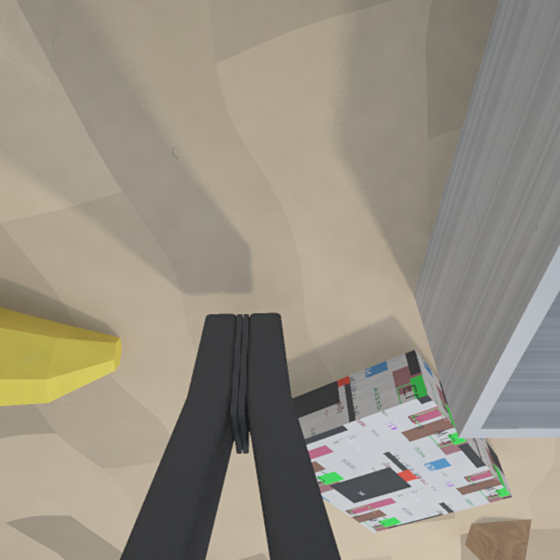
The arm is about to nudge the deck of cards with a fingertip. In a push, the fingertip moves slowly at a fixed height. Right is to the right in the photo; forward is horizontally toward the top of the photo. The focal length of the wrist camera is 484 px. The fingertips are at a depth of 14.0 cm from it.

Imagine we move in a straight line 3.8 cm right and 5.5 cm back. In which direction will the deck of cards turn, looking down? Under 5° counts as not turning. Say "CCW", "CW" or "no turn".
no turn

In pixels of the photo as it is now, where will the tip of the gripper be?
(356, 433)
